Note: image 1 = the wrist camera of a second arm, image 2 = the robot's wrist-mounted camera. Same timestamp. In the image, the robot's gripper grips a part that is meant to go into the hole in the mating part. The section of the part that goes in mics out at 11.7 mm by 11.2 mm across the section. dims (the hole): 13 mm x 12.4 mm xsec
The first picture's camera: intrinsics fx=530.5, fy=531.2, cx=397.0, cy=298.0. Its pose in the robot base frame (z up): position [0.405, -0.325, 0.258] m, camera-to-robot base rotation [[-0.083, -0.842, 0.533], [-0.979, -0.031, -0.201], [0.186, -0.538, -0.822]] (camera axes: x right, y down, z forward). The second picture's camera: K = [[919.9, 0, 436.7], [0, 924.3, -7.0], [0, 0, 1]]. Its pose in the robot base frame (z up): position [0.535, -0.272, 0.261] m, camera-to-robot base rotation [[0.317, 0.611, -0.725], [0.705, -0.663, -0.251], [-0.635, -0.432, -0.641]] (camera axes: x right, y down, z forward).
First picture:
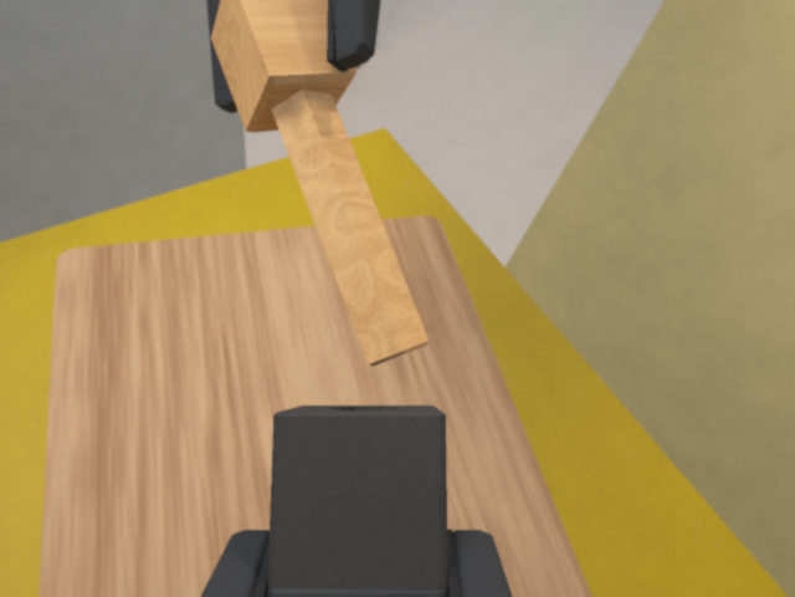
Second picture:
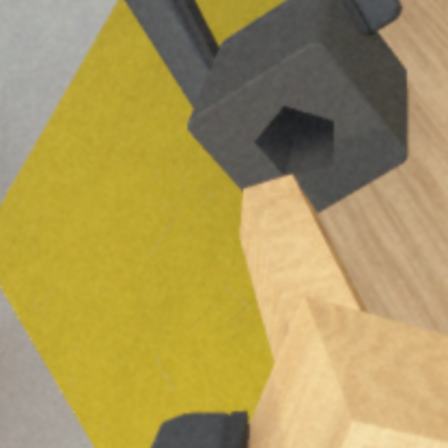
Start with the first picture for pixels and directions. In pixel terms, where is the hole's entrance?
(364, 408)

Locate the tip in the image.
(398, 356)

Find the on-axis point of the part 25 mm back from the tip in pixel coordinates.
(348, 229)

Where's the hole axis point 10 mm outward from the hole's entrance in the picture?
(364, 349)

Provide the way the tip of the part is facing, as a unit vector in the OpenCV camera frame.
[0.36, 0.93, -0.10]

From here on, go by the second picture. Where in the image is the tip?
(275, 211)

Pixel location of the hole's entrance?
(298, 142)

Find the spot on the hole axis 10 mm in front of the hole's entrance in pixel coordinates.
(291, 179)

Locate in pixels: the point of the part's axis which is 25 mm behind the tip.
(303, 283)

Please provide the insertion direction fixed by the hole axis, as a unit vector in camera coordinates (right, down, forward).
[-0.03, -0.38, 0.92]

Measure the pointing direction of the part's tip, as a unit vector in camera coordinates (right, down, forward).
[-0.31, -0.13, 0.94]

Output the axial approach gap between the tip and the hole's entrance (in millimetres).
9.0

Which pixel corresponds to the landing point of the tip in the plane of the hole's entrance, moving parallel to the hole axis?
(282, 176)

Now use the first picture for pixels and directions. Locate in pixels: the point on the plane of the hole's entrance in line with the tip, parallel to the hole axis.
(398, 407)

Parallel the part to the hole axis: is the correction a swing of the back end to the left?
No

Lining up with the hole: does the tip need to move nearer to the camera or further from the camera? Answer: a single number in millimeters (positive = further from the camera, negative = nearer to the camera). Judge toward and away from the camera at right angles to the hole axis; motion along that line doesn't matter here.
-3.4

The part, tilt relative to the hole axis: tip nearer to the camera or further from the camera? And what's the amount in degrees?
2° further

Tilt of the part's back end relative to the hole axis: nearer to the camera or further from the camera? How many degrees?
2° nearer
